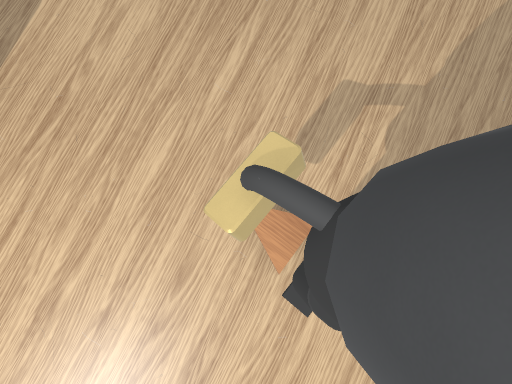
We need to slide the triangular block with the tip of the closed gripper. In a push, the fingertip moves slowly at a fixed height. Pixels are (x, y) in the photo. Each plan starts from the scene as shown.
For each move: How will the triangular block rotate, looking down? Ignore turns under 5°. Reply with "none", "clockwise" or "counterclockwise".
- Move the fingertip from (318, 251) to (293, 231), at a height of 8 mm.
counterclockwise
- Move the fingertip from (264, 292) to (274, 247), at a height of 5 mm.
counterclockwise
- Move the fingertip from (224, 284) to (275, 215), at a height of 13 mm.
clockwise
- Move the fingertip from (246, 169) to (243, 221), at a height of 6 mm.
counterclockwise
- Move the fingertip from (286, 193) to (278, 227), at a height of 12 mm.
none
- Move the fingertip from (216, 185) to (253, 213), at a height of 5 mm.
none
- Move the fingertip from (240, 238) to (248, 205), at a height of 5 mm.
clockwise
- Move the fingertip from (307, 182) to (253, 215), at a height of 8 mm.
counterclockwise
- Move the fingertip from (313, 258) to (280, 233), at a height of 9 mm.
none
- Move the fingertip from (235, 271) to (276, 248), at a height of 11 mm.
counterclockwise
